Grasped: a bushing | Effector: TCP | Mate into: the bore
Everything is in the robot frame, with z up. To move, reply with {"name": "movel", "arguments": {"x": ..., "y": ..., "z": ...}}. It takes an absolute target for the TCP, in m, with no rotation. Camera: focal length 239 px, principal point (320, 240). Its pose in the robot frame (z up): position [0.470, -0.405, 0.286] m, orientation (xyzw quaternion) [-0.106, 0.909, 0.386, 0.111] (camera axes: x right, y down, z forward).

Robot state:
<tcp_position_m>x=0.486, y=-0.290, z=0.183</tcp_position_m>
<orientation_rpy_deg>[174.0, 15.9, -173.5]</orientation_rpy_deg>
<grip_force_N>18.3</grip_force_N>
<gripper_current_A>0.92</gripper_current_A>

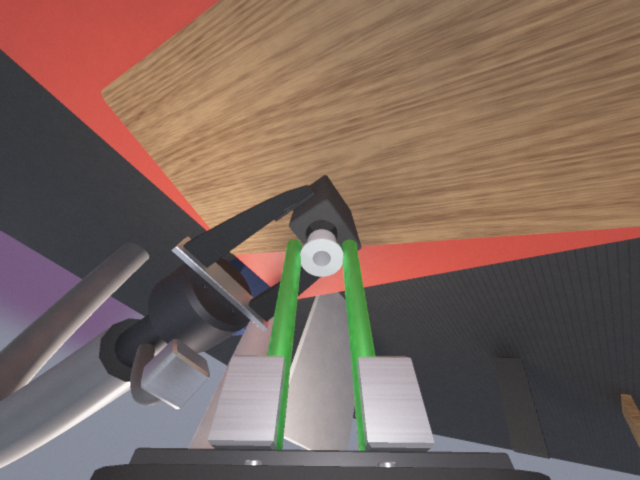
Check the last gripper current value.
0.92 A
